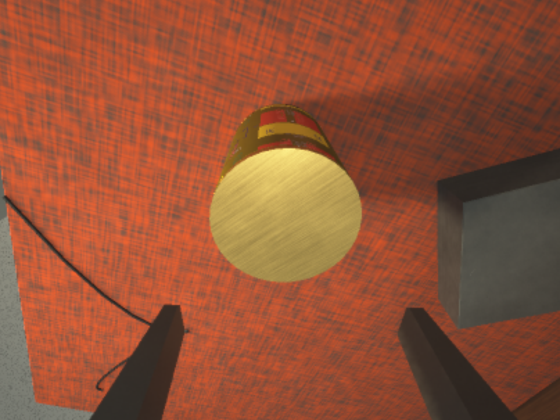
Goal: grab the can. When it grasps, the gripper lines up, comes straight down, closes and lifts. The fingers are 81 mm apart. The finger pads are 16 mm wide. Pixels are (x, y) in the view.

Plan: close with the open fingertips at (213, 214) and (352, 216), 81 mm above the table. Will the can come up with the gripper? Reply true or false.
true
